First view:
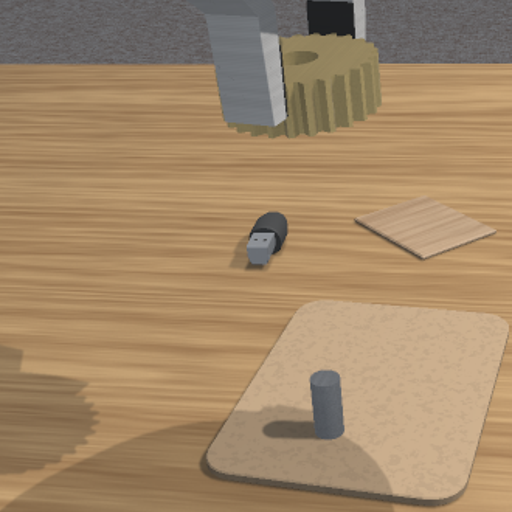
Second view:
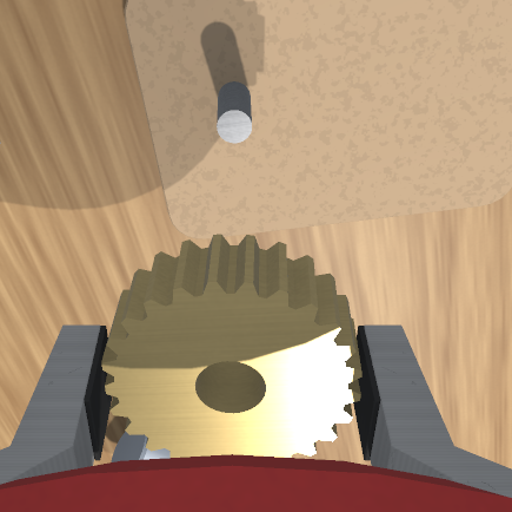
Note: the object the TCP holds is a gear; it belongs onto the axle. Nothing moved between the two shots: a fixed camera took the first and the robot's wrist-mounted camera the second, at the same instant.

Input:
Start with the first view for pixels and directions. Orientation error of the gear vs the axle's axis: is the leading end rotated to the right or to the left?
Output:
Right

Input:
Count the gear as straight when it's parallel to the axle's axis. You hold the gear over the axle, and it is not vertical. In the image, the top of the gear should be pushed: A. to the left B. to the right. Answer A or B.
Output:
B

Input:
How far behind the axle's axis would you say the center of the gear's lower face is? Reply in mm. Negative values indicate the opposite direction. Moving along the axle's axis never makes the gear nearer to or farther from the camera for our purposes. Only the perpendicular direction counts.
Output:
-0.6

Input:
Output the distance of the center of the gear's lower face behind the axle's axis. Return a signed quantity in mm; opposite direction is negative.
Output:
-0.6

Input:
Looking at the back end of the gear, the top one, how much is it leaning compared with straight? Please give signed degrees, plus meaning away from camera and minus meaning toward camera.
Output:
-1.7°
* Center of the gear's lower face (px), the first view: (302, 107)
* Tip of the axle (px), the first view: (324, 378)
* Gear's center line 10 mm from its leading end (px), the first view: (296, 63)
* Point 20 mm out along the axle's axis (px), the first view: (318, 312)
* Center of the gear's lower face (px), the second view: (233, 336)
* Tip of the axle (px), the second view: (234, 126)
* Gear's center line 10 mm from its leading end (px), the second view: (230, 382)
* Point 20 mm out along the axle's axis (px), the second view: (234, 167)
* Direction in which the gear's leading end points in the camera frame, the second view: [0.04, -0.59, 0.81]
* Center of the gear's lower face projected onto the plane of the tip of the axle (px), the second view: (233, 129)
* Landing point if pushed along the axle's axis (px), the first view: (326, 379)

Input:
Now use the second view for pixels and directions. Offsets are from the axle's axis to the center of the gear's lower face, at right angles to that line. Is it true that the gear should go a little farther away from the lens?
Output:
No
